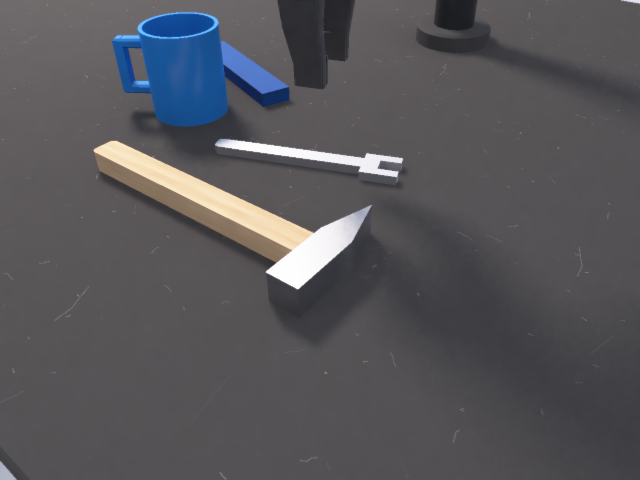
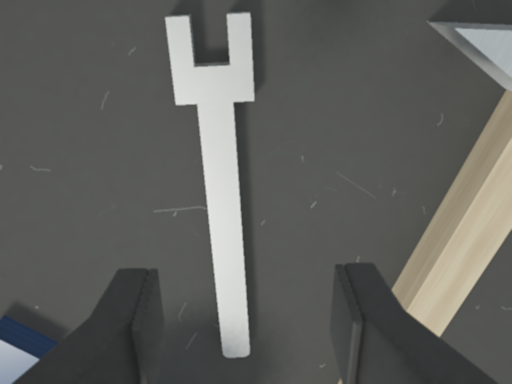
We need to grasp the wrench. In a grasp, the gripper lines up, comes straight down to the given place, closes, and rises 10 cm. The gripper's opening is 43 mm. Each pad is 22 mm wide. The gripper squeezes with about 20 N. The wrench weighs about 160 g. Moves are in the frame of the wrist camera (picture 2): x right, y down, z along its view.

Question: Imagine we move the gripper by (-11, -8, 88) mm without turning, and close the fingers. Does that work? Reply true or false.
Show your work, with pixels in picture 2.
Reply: Open fingertips: (177, 237) and (273, 235)
Their height above the table: 5 mm
Way in: clear.
The fingers overlap it by 3 mm from their tips.
Width at the pads: 13 mm
Once gripped, the pads press on it head-on.
Weight: about 160 g
Center of mass: (223, 197), 19 mm horizontally from the middle of where it's gripped
The pads can hold that.
Answer: true

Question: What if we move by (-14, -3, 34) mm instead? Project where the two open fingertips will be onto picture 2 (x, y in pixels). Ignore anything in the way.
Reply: (141, 268) and (272, 264)

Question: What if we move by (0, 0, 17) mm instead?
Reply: (174, 288) and (321, 284)

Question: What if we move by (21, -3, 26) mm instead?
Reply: (246, 271) and (383, 268)

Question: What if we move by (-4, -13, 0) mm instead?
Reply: (147, 251) and (316, 247)

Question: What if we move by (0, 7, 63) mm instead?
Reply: (195, 282) and (304, 279)

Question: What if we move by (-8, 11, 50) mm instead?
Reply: (169, 299) and (288, 296)
